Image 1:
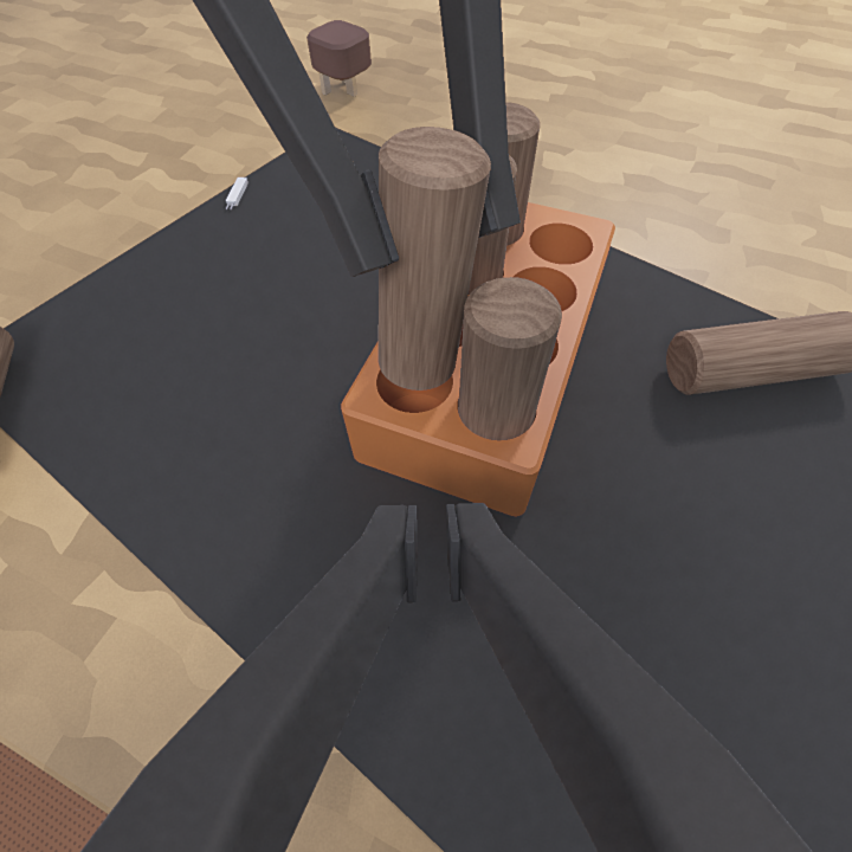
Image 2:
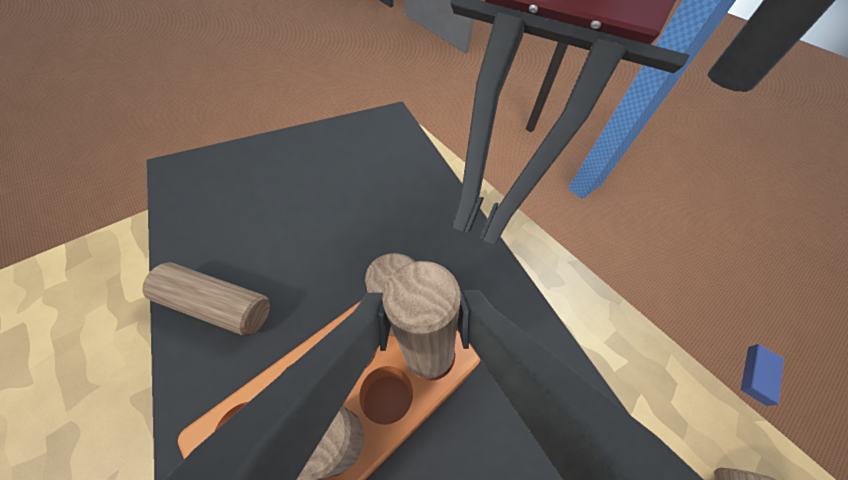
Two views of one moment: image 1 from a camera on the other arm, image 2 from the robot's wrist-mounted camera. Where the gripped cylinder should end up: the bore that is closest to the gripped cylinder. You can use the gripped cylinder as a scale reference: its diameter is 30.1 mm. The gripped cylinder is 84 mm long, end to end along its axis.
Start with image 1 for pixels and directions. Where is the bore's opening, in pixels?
(414, 381)

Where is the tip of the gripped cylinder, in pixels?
(416, 363)

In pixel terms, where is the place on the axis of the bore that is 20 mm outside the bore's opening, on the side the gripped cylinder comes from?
(412, 348)

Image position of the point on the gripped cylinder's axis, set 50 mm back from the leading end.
(426, 257)

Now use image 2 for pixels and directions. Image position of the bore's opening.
(430, 354)

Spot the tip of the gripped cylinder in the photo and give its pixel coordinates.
(428, 351)

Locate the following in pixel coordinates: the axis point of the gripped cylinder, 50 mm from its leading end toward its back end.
(425, 323)

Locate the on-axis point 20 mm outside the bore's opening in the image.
(433, 344)

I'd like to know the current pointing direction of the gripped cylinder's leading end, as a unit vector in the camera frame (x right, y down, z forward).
[0.05, 0.56, 0.83]

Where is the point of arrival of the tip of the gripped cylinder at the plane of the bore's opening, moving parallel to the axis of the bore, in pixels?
(427, 355)

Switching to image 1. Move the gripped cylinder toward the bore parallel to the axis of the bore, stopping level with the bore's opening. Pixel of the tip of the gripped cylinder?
(417, 377)

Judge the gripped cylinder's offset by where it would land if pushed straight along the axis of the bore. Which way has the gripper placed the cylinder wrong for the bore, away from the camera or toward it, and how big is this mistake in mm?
Away from the camera, 1.7 mm.

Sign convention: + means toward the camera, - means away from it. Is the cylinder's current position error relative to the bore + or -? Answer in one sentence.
The error is -.

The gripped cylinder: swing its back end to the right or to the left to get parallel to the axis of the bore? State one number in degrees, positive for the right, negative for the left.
-5

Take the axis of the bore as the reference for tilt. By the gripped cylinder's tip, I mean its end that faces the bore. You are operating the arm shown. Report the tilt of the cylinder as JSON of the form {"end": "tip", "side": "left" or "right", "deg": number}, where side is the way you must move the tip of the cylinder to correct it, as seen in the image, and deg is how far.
{"end": "tip", "side": "right", "deg": 5}

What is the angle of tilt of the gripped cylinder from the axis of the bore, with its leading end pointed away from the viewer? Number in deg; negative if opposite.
-3

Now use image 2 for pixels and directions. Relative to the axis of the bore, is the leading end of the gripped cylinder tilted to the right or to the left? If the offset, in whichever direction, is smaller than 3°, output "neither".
Right

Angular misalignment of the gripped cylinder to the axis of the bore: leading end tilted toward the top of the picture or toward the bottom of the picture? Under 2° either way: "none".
none
